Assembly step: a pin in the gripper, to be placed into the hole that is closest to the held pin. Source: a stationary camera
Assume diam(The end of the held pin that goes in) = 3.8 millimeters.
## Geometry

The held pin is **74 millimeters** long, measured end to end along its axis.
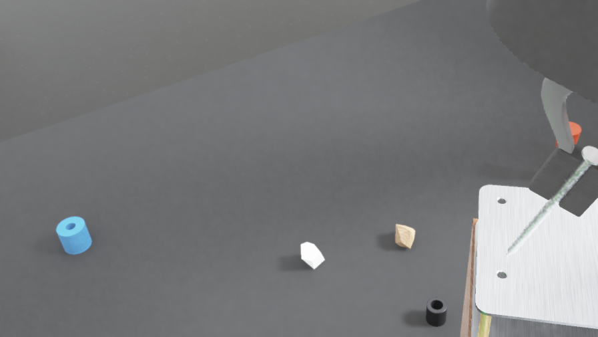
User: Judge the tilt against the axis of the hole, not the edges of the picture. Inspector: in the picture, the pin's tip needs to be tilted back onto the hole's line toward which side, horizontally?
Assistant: Right
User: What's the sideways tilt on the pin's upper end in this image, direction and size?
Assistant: Right, 19.5°
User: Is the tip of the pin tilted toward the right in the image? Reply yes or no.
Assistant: no
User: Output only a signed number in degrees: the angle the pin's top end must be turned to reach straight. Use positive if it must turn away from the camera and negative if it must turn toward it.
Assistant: 6.1
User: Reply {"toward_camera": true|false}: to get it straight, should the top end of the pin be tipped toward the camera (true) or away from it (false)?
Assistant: {"toward_camera": false}
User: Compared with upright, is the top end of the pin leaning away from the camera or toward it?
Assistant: toward
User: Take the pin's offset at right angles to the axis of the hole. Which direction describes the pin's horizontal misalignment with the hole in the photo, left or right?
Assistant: Right
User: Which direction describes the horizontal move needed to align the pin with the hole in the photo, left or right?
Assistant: Left
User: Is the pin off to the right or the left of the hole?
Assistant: It's off to the right.
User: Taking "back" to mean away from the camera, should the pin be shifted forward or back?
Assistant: back
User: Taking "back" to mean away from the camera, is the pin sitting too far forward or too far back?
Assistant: too far forward
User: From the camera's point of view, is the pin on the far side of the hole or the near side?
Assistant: The near side
